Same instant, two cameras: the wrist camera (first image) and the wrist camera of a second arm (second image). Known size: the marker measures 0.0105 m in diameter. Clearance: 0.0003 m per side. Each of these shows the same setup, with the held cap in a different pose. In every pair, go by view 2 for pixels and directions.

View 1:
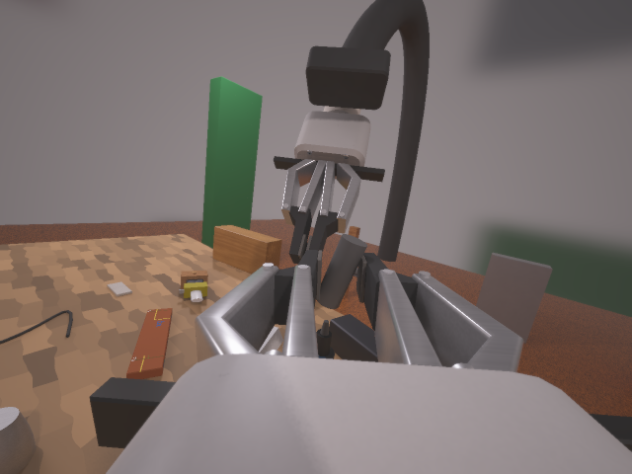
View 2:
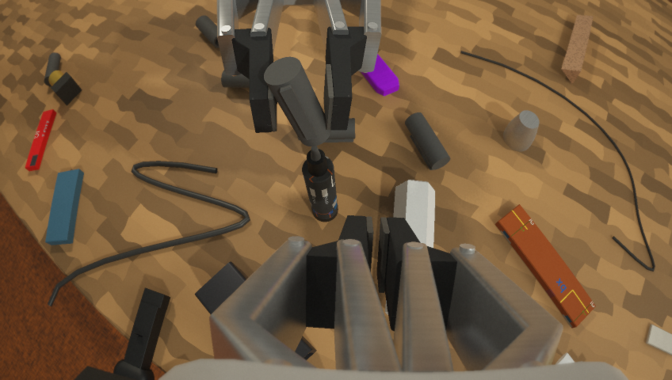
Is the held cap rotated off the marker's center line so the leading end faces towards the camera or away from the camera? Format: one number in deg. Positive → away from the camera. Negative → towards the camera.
-6
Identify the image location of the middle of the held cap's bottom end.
(315, 133)
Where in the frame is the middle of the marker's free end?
(314, 148)

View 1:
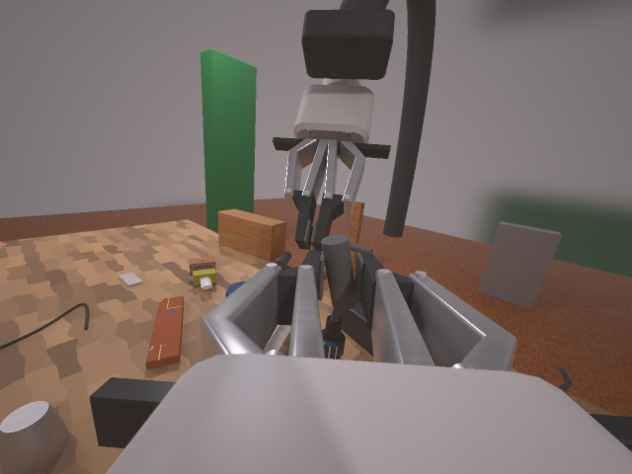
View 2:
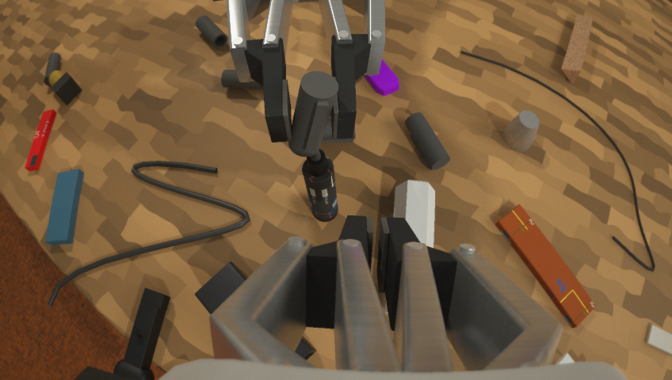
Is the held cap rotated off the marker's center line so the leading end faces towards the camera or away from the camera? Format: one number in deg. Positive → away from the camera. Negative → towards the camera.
-2
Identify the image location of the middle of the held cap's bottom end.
(304, 144)
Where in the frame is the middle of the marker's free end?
(314, 148)
